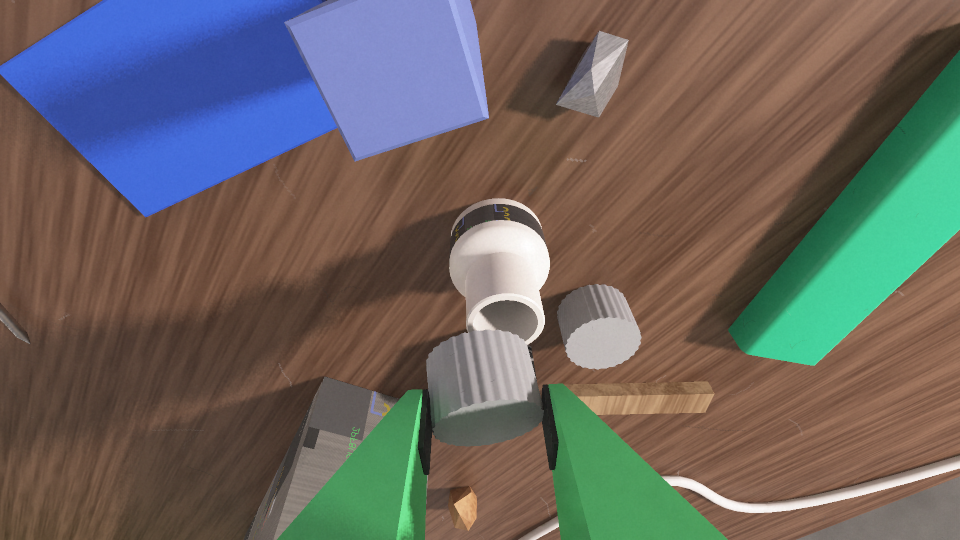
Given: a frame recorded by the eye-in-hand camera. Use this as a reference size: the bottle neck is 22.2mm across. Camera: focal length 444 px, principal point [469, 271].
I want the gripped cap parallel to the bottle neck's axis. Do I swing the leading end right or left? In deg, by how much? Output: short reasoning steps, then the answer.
Leading end at [477, 358]
10 mm back along its center line: [483, 392]
If it were straight, that would be at [478, 388]
The difference has a component of 4.6 px right
At about 3.89 px/mm, that's 4.6 / 3.89 = 1.2 mm
Its tail end leans asin(1.2 / 10) = 7° that way, so its leading end points left
Answer: 7° right

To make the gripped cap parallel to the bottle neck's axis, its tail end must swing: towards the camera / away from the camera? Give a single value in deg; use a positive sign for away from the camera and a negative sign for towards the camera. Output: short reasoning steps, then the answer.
If it were straight, the gripped cap would be seen about 49° from end-on
It's seen about 61° from end-on
Its tail end leans 61 - 49 = 12° away from the camera, so its leading end points towards the camera
Answer: -12

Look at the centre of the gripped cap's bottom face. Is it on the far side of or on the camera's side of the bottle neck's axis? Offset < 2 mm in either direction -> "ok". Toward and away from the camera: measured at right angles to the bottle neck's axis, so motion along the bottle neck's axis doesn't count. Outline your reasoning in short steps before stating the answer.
Leading end at [477, 358], bottle neck at [505, 324]
Gap along the axis ≈ 7.8 mm
Pushed straight on, it lands at [476, 337]
Its miss has a component of 11.1 px away from the camera
Scale that way ≈ 2.51 px/mm
Offset = 11.1 / 2.51 = 4.4 mm
Answer: Far side

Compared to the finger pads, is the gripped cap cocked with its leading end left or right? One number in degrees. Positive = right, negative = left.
-7
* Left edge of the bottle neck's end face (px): [467, 326]
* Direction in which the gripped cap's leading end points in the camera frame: [-0.14, -0.75, 0.64]
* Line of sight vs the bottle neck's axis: 45°
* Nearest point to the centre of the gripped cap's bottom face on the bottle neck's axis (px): [507, 345]
